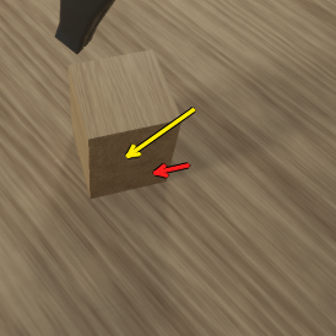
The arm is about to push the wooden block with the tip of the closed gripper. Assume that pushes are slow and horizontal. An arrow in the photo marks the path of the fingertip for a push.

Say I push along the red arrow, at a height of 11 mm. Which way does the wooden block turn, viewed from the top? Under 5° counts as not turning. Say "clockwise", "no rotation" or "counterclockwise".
clockwise
